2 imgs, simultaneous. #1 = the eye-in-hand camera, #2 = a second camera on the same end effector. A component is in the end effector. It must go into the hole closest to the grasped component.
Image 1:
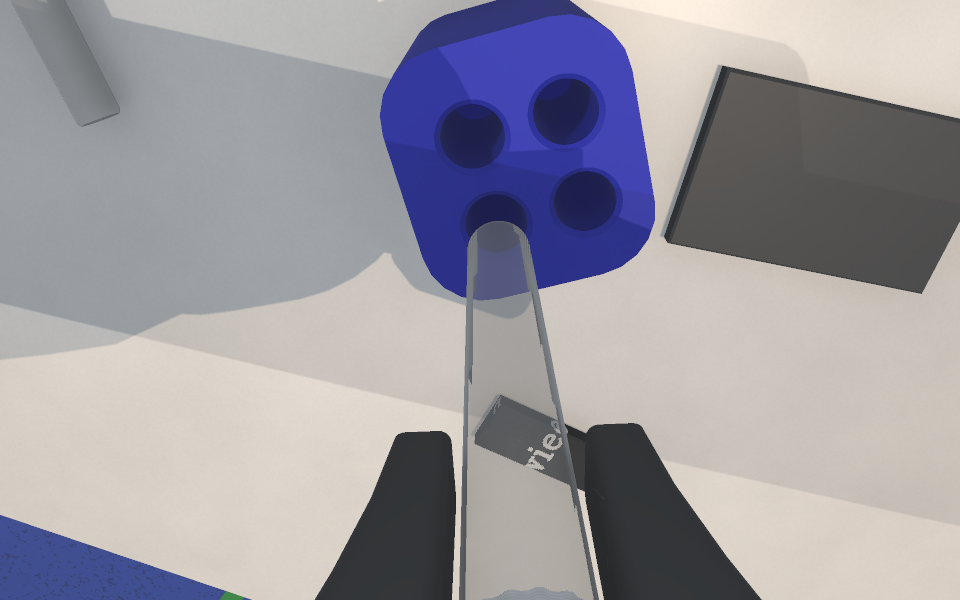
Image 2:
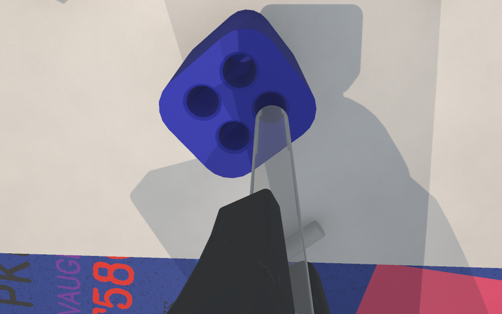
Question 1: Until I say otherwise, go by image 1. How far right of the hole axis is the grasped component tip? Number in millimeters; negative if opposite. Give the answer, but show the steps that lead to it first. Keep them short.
Leading end at (498, 248), hole at (496, 225)
Gap along the axis ≈ 10.9 mm
Pushed straight in, it lands at (497, 225)
Its miss has a component of 0.8 px right
Scale that way ≈ 5.51 px/mm
Offset = 0.8 / 5.51 = 0.1 mm
So: 0.1
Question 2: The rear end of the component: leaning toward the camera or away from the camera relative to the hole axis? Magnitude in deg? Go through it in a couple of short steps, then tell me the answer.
If it were straight, the component would be seen about 22° from end-on
It's seen about 20° from end-on
Its rear end leans 22 - 20 = 2° toward the camera, so its leading end points away from the camera
So: Toward, 2°
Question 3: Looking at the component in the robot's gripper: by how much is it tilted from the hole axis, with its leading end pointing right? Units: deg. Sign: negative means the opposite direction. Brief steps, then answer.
Leading end at (498, 248)
50 mm back along its center line: (512, 410)
If it were straight, that would be at (508, 424)
The difference has a component of 4.6 px right
At about 9.3 px/mm, that's 4.6 / 9.3 = 0.5 mm
Its rear end leans asin(0.5 / 50) = 1° that way, so its leading end points left
So: -1
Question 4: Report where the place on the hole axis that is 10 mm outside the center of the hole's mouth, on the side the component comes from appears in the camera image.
(497, 246)
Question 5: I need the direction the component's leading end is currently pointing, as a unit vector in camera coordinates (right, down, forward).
[-0.01, -0.41, 0.91]
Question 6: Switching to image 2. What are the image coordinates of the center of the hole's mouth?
(270, 109)
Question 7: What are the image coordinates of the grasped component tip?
(271, 119)
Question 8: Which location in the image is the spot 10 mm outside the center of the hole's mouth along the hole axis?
(271, 119)
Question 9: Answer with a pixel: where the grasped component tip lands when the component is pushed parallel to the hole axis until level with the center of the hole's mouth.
(270, 108)
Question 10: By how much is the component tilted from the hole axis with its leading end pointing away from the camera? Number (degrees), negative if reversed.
0
